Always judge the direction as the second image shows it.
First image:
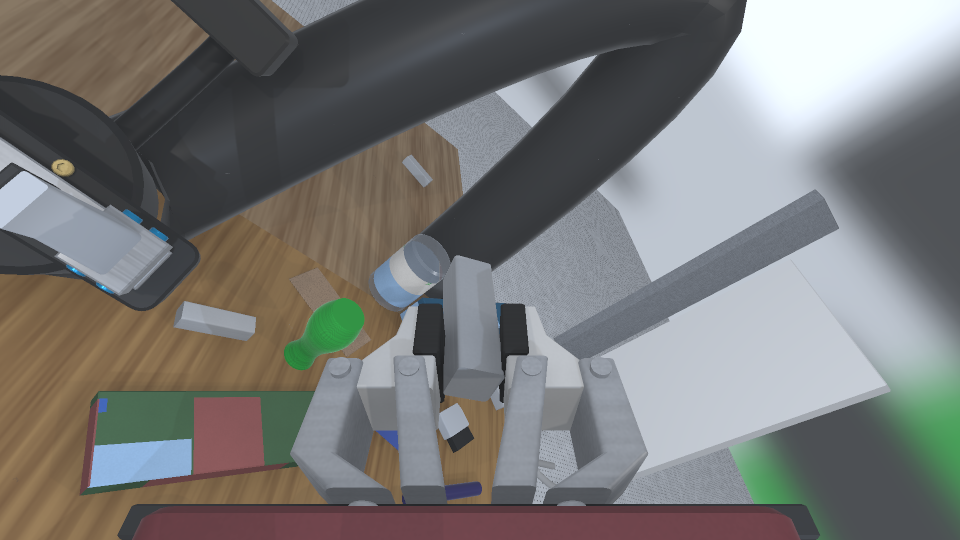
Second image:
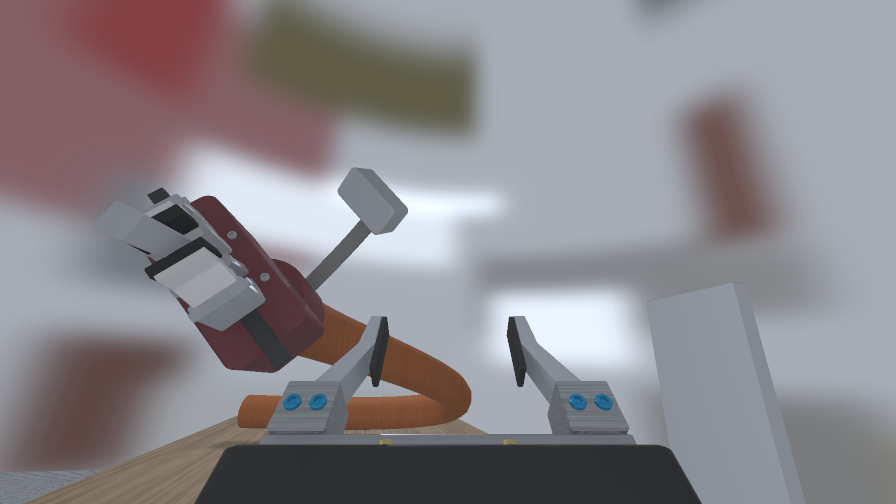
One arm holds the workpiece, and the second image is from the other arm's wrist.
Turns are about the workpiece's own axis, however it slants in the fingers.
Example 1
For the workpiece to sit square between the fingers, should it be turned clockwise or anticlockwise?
clockwise

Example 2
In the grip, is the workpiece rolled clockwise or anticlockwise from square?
anticlockwise
